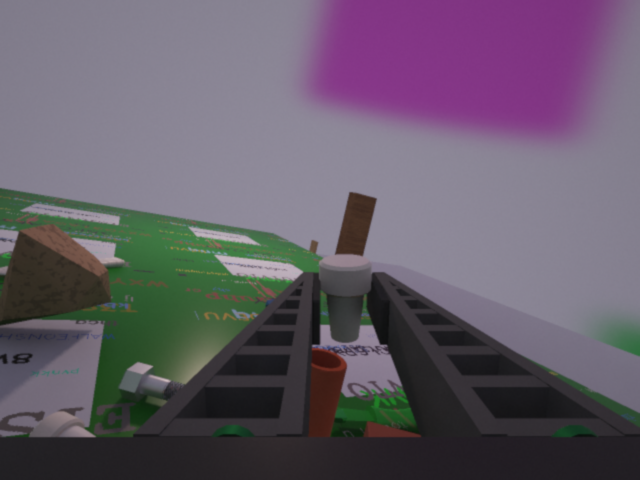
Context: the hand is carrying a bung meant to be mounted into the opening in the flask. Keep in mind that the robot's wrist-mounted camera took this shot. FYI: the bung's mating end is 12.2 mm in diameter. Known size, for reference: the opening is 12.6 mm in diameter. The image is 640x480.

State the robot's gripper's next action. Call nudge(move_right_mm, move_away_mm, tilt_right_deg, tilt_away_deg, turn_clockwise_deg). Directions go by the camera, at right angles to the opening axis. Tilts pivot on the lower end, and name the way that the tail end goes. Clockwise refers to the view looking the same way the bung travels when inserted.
nudge(-5.2, -1.5, 12, 9, 0)

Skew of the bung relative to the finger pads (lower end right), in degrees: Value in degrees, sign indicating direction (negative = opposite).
0
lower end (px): (344, 335)
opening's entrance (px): (323, 358)
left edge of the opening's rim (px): (305, 353)
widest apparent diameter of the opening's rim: 37 px
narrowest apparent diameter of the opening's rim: 16 px
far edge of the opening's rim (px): (325, 351)
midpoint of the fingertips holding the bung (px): (343, 289)
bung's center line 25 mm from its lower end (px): (345, 265)
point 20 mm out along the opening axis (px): (336, 303)
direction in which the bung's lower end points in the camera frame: [0.01, 0.97, 0.23]
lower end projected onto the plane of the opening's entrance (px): (338, 361)
